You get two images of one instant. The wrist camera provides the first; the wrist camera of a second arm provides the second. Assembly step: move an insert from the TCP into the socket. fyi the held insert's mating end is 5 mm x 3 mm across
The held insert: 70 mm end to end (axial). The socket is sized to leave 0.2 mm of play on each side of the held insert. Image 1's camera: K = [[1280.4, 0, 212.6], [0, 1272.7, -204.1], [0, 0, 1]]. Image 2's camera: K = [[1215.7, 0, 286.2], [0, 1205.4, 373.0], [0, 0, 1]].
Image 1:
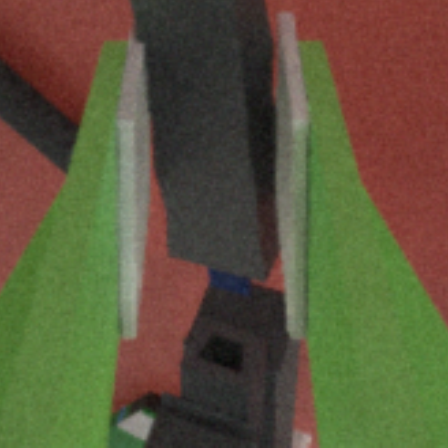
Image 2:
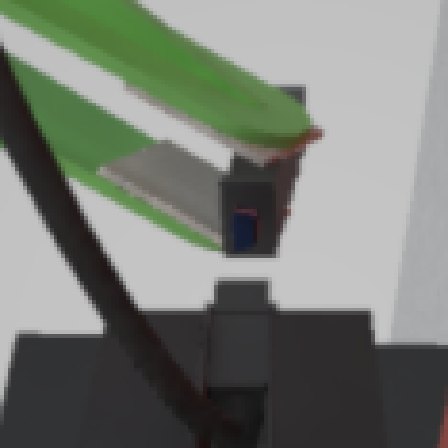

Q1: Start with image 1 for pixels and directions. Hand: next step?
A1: Tilt the insert's rear end 5° right and 7° to the near side, pivoting on its tip. Twist it 2° counterclockwise, as seen from its rear end. Move the insert 1.2 mm left and 1.1 mm to the far side. Then slide it straight in.
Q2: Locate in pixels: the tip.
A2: [234, 281]
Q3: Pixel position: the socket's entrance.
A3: [223, 351]
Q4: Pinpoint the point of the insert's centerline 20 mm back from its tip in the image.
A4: [219, 161]
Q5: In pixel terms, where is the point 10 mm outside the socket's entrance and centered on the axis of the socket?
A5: [223, 309]
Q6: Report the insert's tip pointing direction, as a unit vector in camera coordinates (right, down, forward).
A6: [0.09, 0.86, 0.51]
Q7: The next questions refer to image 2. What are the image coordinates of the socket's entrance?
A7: [243, 310]
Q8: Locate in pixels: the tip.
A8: [242, 236]
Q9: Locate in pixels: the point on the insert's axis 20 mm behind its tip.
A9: [258, 193]
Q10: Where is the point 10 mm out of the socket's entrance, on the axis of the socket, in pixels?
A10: [245, 273]
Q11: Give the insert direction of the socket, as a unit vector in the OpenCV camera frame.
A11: [0.00, 0.56, -0.83]
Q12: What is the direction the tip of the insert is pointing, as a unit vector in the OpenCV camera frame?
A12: [-0.09, 0.45, -0.89]
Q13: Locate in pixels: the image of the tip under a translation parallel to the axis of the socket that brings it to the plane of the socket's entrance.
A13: [238, 300]
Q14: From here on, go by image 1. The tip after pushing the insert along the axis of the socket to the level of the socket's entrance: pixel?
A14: [233, 359]
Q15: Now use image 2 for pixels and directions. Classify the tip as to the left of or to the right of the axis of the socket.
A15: left
